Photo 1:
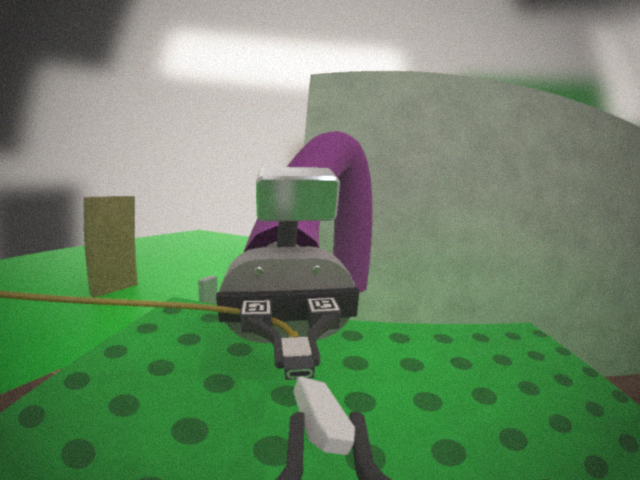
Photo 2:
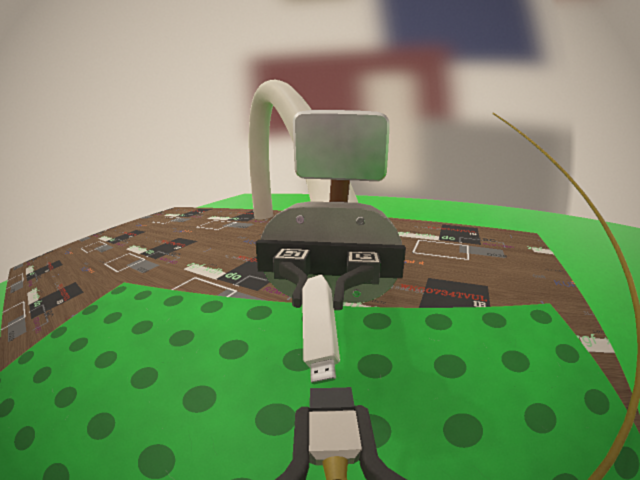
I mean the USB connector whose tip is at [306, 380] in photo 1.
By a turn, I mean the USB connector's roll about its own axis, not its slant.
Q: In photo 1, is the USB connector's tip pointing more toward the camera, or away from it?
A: Away
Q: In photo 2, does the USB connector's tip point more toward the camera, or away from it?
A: Toward
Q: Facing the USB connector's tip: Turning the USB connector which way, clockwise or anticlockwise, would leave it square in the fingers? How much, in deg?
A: 18.7 degrees clockwise
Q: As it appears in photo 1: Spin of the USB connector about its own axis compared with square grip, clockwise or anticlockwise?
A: Clockwise
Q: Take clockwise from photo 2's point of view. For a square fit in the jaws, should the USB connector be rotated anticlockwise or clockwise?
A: Clockwise
